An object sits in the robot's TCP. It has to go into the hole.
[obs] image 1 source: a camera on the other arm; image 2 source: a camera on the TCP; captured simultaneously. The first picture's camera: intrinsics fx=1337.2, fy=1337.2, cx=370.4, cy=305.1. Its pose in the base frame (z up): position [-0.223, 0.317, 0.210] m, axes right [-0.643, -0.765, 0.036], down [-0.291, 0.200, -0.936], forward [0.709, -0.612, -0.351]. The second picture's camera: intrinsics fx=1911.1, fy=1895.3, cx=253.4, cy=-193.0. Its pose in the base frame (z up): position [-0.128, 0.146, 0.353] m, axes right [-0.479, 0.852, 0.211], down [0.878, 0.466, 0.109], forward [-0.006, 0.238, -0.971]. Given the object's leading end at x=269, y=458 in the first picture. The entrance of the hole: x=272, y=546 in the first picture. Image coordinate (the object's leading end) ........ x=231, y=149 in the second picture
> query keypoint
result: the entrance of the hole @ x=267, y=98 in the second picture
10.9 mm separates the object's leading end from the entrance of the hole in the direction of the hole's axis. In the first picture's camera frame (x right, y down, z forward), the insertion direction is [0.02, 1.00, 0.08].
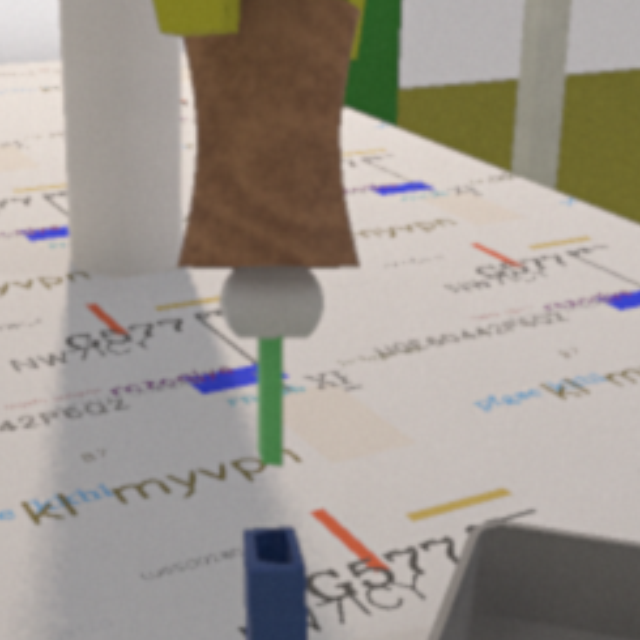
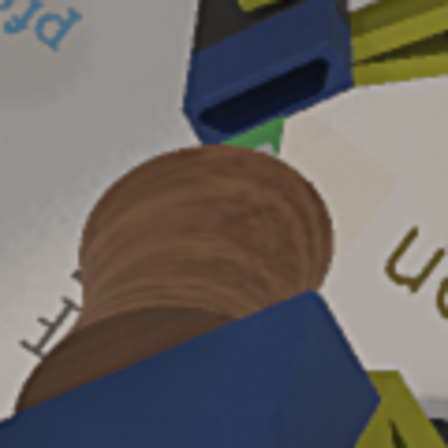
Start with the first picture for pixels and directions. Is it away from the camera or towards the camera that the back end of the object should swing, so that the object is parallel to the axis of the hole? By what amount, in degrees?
towards, 4 deg

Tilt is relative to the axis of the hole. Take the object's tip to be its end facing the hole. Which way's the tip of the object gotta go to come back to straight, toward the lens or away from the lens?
Away

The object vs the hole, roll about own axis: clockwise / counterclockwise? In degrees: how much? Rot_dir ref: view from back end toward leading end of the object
counterclockwise, 1 deg

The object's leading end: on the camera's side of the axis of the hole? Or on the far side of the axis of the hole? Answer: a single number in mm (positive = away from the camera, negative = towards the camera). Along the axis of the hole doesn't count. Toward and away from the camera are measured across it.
4.7

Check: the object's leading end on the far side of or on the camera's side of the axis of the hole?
far side

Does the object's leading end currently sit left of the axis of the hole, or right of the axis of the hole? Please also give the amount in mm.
left, 0.1 mm
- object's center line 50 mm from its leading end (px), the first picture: x=268, y=92
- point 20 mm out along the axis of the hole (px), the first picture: x=268, y=398
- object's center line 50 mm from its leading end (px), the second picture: x=175, y=366
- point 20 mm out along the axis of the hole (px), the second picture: x=263, y=167
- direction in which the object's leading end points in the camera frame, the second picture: [0.10, -0.26, 0.96]
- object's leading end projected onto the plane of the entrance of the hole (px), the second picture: x=234, y=112
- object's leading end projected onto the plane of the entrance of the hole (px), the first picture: x=271, y=537

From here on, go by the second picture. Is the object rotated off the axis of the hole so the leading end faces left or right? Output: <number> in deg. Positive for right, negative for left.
4

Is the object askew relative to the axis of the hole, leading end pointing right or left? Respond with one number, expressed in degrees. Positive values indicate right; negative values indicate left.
4
